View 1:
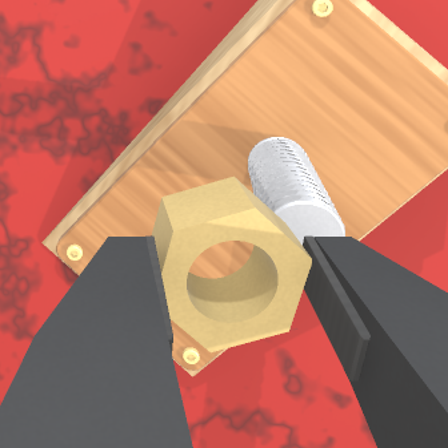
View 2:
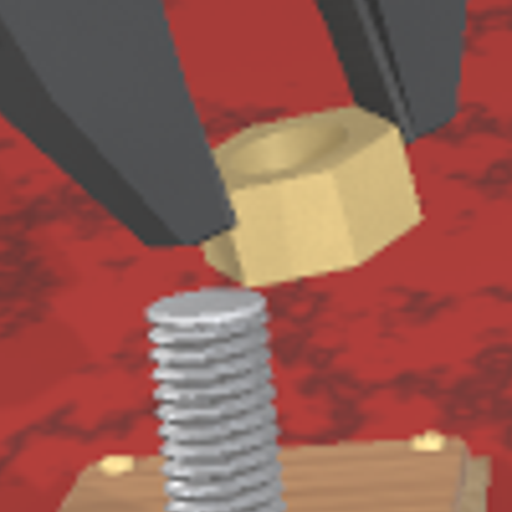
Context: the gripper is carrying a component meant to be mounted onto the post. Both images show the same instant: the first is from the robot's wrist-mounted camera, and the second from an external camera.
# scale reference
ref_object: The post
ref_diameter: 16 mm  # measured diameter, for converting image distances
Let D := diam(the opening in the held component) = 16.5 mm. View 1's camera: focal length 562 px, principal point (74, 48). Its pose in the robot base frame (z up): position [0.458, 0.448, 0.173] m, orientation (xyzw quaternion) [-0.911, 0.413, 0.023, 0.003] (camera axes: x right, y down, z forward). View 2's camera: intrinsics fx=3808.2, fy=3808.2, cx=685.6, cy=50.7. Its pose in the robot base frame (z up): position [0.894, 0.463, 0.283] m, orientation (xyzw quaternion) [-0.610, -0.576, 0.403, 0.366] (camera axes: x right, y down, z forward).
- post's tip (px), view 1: (304, 236)
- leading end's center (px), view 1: (213, 242)
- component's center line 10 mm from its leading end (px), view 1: (226, 270)
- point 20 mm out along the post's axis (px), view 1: (327, 297)
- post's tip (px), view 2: (205, 302)
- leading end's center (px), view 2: (314, 242)
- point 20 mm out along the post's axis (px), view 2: (191, 151)
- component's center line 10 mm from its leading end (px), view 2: (295, 173)
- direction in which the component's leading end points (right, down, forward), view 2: [0.22, 0.93, 0.30]
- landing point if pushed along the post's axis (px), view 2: (317, 273)
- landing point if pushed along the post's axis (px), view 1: (213, 231)
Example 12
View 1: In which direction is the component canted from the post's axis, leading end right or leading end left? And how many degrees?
11° left
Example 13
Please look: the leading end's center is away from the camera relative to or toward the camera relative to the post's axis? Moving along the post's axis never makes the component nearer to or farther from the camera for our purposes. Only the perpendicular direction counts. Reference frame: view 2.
away
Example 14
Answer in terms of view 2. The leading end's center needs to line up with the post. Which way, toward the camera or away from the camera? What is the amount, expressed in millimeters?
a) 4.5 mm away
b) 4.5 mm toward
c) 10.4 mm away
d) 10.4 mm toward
d
